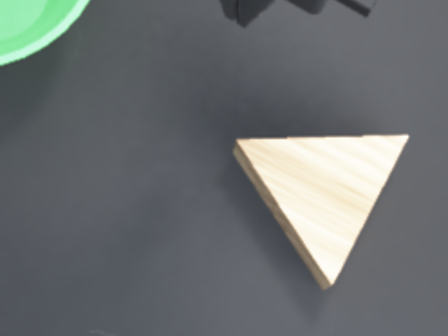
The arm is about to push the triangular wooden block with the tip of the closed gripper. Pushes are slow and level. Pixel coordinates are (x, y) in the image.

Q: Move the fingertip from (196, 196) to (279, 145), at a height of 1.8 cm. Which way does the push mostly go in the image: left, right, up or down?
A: right

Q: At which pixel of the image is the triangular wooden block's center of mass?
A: (321, 191)

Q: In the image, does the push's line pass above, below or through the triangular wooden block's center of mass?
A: Above it

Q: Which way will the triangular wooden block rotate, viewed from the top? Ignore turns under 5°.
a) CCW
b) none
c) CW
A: c
